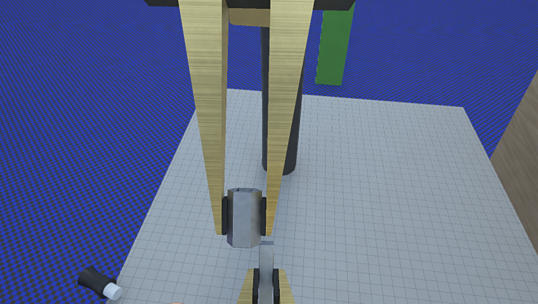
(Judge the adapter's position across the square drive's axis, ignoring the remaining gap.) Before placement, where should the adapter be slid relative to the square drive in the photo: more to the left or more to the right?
It should be slid more to the right.
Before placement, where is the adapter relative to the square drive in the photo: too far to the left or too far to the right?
It's too far to the left.
